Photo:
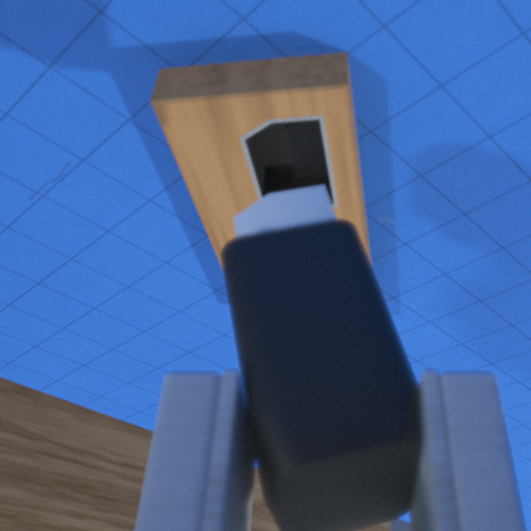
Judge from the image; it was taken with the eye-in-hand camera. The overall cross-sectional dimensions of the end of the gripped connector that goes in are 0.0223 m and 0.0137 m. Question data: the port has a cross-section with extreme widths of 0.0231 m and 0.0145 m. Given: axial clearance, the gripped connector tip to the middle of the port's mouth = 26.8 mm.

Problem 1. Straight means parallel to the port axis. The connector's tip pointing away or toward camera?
away
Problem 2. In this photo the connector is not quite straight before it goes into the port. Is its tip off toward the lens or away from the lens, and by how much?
Away from the lens, 9°
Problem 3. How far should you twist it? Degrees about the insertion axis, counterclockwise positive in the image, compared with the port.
+7
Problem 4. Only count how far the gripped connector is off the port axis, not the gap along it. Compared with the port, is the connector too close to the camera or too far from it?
Too close
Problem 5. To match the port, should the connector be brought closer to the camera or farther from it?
Farther
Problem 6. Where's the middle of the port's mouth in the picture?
[290, 167]
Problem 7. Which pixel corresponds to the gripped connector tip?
[282, 245]
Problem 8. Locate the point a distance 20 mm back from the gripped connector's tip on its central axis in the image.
[310, 348]
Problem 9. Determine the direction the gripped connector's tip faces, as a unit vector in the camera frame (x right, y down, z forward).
[-0.24, -0.68, 0.70]
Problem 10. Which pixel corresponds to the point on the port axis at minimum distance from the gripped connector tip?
[281, 281]
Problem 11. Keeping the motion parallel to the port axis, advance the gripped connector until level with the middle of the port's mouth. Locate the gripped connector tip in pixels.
[291, 129]
